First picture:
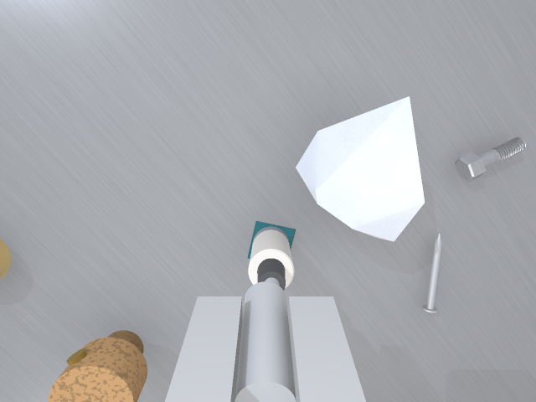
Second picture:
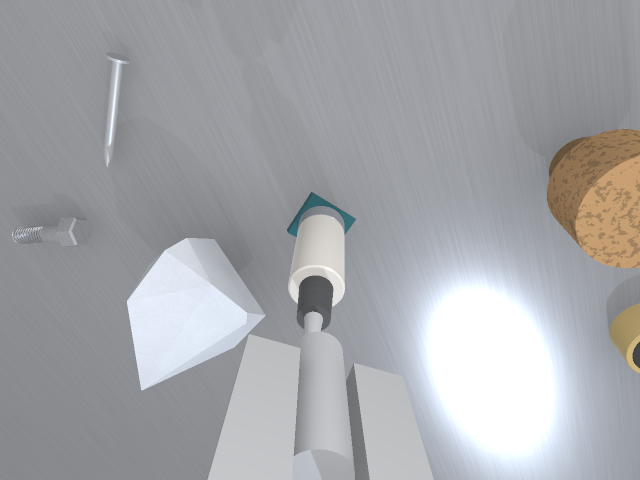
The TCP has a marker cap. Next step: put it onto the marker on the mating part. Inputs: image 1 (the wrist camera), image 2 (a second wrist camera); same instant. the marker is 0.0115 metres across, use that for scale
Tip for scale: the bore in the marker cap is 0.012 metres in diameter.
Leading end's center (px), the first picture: (265, 298)
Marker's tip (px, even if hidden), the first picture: (271, 295)
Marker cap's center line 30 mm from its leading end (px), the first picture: (265, 370)
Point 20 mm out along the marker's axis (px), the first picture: (272, 324)
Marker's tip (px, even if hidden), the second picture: (311, 342)
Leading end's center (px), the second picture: (317, 352)
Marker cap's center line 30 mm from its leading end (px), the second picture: (318, 437)
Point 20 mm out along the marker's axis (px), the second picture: (306, 402)
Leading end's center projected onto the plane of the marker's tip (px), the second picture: (318, 344)
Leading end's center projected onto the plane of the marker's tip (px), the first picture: (265, 295)
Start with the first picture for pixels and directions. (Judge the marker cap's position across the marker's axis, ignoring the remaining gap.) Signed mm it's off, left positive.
2 mm
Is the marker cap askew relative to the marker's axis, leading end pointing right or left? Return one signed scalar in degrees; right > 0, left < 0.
-1
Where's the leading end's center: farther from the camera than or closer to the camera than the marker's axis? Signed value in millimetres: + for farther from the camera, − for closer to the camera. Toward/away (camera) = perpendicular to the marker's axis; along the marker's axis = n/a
0
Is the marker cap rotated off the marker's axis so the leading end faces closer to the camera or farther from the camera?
Closer
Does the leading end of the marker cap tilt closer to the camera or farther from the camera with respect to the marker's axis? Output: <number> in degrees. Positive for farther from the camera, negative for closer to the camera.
-12
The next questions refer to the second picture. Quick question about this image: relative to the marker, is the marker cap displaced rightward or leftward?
It's displaced rightward.
